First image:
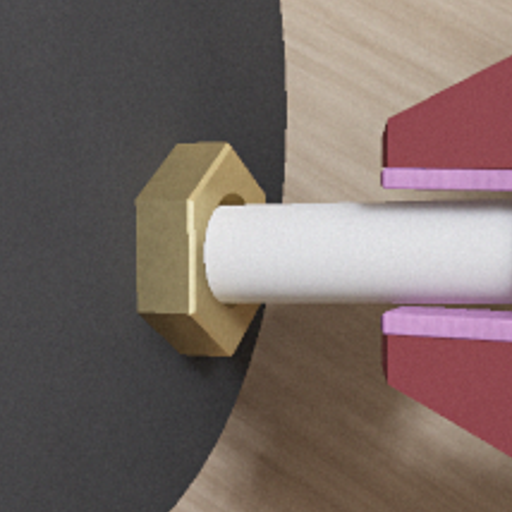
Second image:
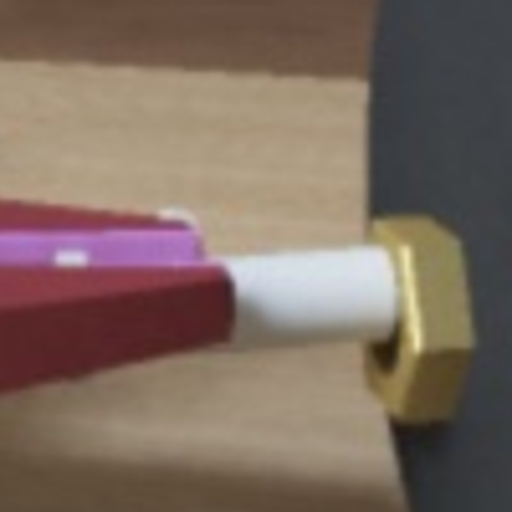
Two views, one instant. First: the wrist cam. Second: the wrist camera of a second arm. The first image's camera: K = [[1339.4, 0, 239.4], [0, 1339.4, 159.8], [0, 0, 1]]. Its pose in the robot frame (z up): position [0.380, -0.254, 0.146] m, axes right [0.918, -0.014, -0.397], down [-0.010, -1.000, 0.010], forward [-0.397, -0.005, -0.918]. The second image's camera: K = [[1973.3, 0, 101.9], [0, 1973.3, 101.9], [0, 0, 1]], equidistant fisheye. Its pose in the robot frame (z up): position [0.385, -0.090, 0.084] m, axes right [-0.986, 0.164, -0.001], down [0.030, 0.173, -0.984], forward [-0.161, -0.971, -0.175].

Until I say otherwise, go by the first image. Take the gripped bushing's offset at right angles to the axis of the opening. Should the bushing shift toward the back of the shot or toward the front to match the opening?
Toward the back
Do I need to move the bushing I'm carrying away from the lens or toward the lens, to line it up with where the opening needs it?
I need to move it away from the lens.
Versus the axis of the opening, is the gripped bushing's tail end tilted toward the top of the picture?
Yes
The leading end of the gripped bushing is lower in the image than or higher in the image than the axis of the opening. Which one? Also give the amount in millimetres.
0 mm
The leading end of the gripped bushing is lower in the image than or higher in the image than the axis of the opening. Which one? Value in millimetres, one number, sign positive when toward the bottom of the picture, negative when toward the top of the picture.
0
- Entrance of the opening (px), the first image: (232, 249)
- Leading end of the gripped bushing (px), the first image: (224, 254)
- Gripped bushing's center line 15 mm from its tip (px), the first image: (380, 252)
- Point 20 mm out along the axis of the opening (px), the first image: (440, 253)
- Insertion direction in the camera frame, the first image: [-0.92, 0.01, 0.40]
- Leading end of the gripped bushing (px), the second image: (381, 293)
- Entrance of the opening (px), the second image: (383, 320)
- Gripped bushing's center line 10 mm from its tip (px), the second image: (281, 301)
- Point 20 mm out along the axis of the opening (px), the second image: (179, 331)
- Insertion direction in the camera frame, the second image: [0.99, -0.03, 0.16]
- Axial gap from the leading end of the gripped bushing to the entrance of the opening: 0 mm
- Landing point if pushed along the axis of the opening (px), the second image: (384, 293)
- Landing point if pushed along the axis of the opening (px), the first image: (221, 254)
